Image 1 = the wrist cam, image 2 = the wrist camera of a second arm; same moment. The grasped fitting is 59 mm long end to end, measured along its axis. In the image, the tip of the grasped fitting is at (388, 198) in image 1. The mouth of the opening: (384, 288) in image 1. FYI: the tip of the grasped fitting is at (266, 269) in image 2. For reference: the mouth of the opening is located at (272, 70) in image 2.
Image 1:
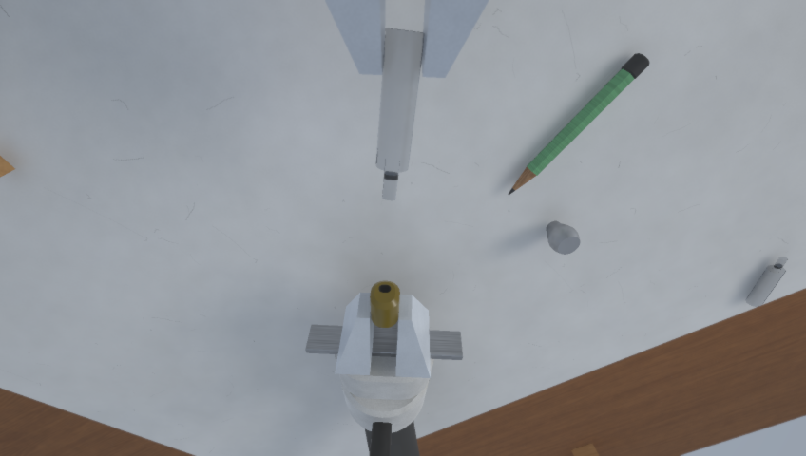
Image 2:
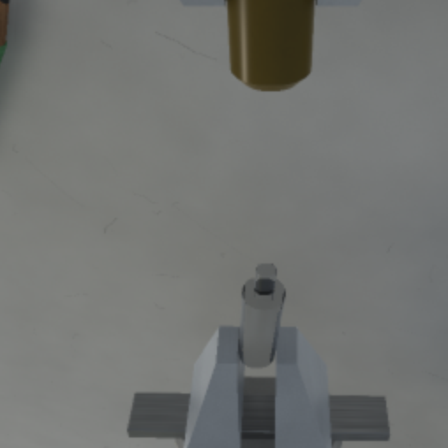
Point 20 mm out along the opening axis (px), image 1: (384, 265)
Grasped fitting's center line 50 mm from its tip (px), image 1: (402, 62)
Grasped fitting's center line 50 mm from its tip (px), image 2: (258, 343)
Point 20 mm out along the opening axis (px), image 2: (272, 156)
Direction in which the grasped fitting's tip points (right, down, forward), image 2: [0.06, -0.47, -0.88]
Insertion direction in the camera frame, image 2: [0.00, -0.69, -0.72]
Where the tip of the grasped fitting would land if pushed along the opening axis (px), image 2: (265, 60)
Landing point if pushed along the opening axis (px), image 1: (388, 281)
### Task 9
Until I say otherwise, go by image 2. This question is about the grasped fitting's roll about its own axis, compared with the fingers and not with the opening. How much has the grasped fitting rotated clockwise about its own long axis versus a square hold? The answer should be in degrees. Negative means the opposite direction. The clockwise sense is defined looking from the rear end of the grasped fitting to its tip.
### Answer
+4
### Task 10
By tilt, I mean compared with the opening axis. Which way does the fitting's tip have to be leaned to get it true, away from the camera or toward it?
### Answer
Away
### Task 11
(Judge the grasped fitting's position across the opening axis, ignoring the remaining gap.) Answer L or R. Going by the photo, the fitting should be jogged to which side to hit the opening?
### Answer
R
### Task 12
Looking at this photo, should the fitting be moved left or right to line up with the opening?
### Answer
It should be moved right.
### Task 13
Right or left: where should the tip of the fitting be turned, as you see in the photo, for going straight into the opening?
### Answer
left
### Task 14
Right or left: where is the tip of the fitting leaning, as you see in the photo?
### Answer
right
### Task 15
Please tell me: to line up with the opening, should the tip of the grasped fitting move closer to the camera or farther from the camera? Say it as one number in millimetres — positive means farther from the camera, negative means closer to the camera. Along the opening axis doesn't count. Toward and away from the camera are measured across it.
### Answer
-4.3
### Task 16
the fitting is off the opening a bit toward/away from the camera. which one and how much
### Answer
away, 4.3 mm
